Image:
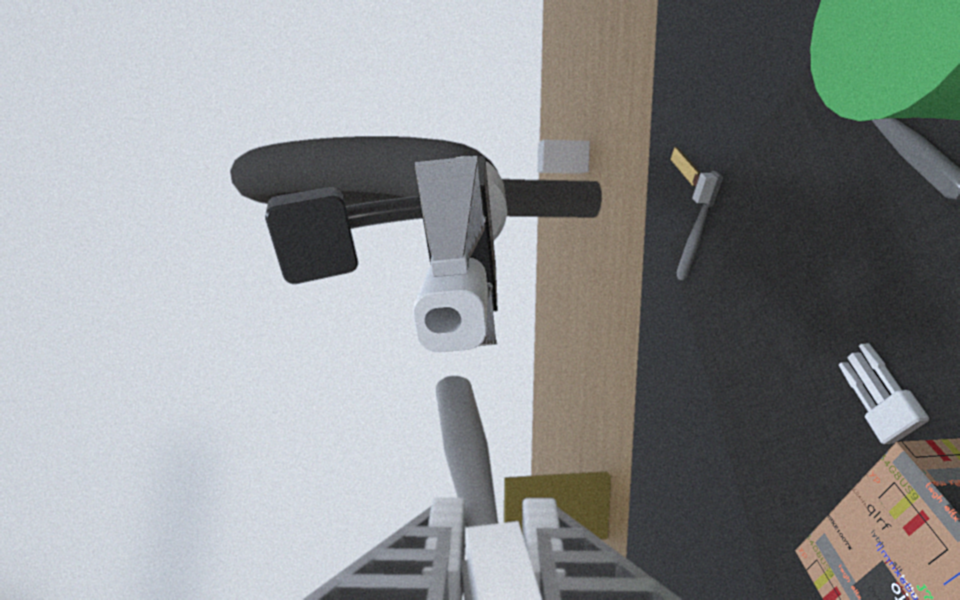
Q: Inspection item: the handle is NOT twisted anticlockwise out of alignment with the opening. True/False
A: True
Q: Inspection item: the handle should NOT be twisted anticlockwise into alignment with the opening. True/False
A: False
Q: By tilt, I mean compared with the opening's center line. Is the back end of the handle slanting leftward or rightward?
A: It slants rightward.
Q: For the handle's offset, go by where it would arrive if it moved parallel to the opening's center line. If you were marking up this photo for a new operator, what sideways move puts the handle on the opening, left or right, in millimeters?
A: Left, 6.7 mm
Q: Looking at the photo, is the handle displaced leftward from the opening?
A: No
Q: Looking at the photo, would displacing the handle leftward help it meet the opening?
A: Yes
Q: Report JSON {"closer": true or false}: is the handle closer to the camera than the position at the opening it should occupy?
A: {"closer": false}
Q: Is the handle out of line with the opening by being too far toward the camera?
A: No
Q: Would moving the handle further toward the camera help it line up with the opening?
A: Yes
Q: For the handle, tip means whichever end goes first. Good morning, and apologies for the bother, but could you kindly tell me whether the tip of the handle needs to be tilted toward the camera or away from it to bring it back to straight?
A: Toward
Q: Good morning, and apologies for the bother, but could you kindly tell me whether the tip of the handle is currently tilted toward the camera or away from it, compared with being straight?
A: Away
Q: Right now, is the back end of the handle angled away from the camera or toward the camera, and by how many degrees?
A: Toward the camera, 3.7 degrees
